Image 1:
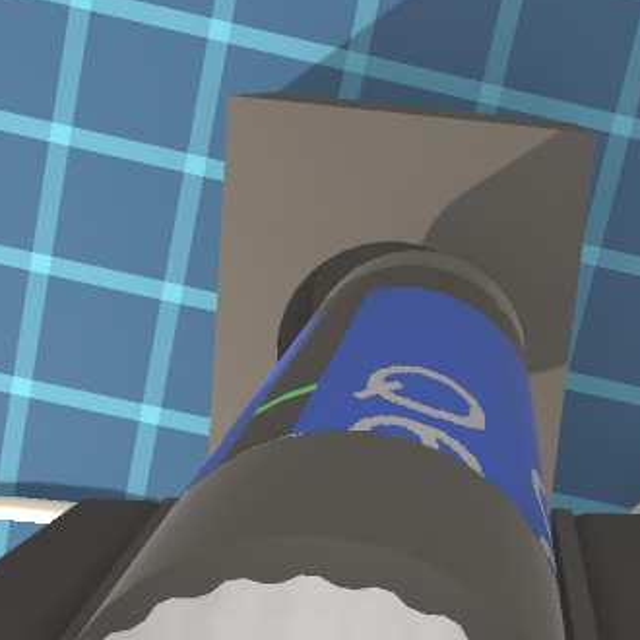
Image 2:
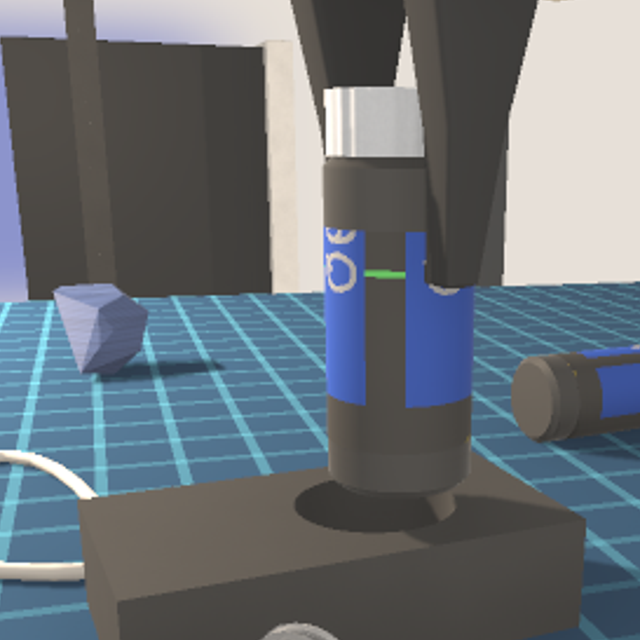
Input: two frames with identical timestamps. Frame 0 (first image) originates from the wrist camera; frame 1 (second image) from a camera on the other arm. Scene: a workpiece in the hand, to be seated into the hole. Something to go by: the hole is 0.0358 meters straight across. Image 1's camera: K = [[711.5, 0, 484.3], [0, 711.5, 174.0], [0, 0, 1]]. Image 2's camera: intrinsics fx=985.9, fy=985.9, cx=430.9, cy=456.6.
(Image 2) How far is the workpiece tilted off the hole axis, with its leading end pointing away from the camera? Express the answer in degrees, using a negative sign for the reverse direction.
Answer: 0

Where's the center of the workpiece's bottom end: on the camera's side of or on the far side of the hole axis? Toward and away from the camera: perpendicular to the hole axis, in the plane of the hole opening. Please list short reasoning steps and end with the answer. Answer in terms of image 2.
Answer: Image 2: leading end at (399, 477), hole at (375, 502)
Image 1: leading end at (419, 349), hole at (392, 354)
Let g be the gap along the axis, d the offset away from image 2's camera, and s the offset to the right in image 2
s ≈ 5.2 mm
In image 2 it looks 5.2 mm out along the axis: 0.94 g + 0.35 d = 5.2
In image 1 it looks 3.5 mm across the axis (right is positive): -0.98 d + 0.2 s = 3.5
Solving: g = 6.5 mm, d = -2.5 mm
Answer: camera's side

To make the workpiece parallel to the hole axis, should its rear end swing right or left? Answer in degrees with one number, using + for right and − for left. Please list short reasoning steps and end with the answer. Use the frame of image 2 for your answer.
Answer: Leading end at (399, 477)
50 mm back along its center line: (399, 242)
If it were straight, that would be at (400, 242)
The difference has a component of 0.9 px left
At about 4.98 px/mm, that's 0.9 / 4.98 = 0.2 mm
Its rear end leans asin(0.2 / 50) = 0° that way
Answer: 0

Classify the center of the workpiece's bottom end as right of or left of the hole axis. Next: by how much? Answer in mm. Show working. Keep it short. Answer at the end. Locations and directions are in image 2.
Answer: Leading end at (399, 477), hole at (375, 502)
Gap along the axis ≈ 6.5 mm
Pushed straight in, it lands at (399, 506)
Its miss has a component of 23.8 px right
Scale that way ≈ 4.56 px/mm
Offset = 23.8 / 4.56 = 5.2 mm
Answer: 5.2 mm right
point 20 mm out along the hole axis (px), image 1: (373, 414)
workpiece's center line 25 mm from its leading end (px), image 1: (397, 434)
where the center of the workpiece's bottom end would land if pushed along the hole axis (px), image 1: (422, 333)

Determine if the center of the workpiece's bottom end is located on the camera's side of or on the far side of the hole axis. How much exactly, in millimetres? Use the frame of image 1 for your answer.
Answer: 4.5 mm to the camera's side
